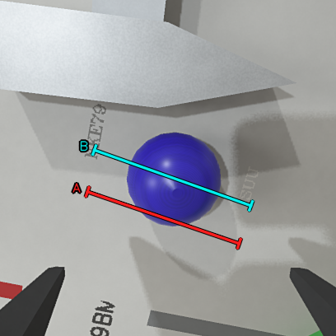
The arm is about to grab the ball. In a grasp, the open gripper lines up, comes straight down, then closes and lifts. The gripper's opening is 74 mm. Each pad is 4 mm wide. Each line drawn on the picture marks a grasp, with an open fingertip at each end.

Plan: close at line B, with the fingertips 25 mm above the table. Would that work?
Yes
